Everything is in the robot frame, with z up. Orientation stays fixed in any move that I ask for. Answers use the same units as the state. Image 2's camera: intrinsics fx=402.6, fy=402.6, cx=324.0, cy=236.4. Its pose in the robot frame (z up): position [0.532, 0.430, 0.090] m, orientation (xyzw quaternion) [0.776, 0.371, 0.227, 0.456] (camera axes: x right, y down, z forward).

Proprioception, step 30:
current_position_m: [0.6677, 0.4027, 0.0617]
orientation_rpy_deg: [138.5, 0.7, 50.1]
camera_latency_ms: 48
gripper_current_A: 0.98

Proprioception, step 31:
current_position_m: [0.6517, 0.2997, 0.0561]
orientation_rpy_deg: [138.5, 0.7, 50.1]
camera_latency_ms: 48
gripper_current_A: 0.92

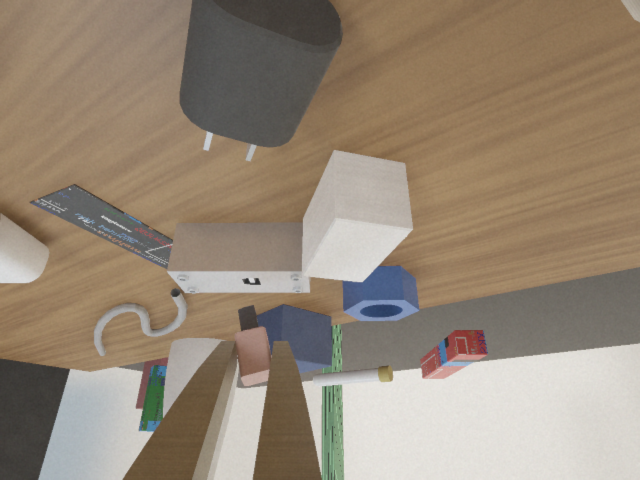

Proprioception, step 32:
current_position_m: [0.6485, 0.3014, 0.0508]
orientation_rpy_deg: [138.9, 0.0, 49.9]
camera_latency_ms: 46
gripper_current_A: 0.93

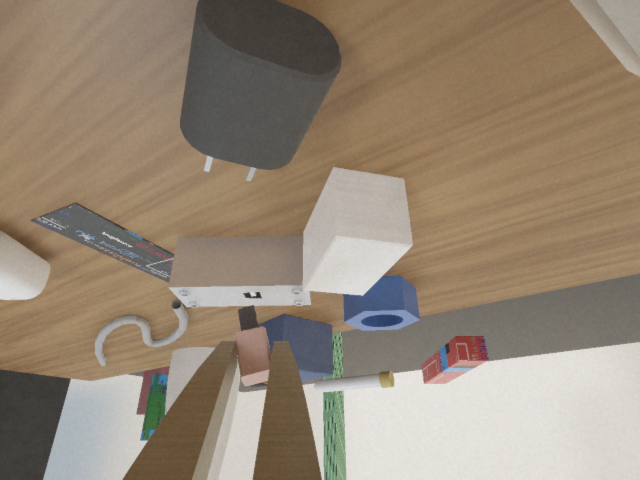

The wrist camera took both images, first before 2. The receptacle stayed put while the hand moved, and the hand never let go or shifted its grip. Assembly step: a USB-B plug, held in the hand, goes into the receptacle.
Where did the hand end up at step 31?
[0.6517, 0.2997, 0.0561]

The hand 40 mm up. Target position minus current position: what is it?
[0.0000, 0.0000, 0.0400]

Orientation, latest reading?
[138.9, 0.0, 49.9]
